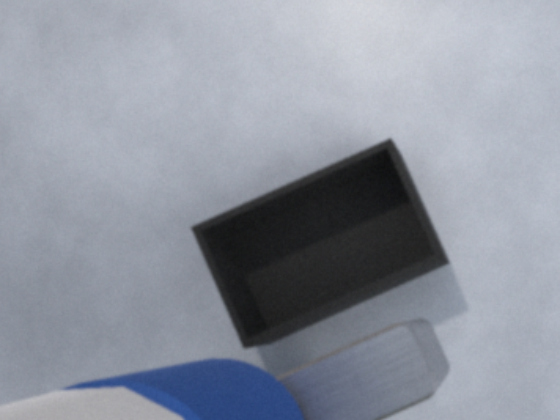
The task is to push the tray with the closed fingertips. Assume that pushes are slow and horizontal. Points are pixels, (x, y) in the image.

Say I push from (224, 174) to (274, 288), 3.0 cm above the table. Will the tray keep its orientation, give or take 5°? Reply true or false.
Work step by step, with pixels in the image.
In the image, it goes mostly down.
The center of mass is at (329, 246). Projected to the push's height, it's at (322, 244).
The push's line passes left of the center of mass.
Pushing down, left of the center of mass, turns it counterclockwise.
Answer: false
